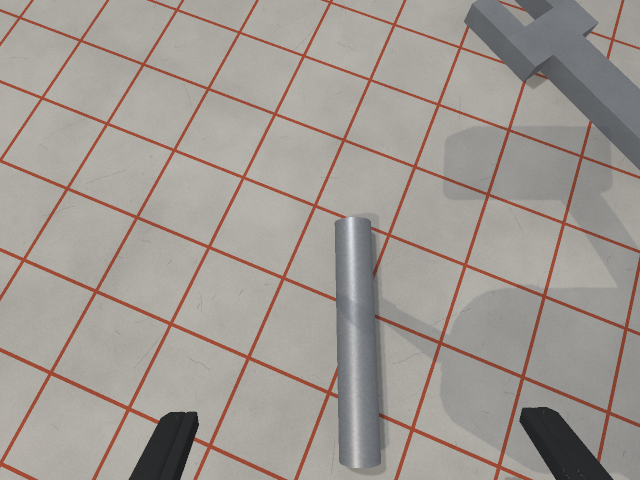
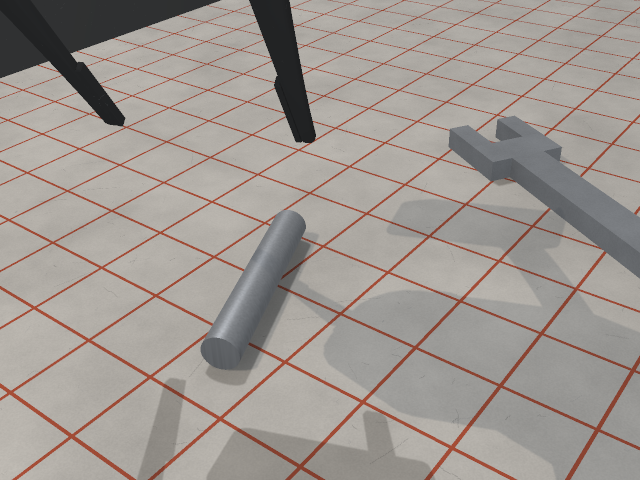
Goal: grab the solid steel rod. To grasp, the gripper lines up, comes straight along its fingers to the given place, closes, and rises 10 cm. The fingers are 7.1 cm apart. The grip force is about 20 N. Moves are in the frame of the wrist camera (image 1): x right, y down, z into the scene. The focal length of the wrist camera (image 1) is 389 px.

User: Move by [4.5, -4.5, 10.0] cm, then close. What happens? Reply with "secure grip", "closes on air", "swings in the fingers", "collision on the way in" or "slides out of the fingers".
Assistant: collision on the way in

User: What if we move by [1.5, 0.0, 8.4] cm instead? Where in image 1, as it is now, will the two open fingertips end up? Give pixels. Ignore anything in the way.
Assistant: [293, 329] and [455, 327]
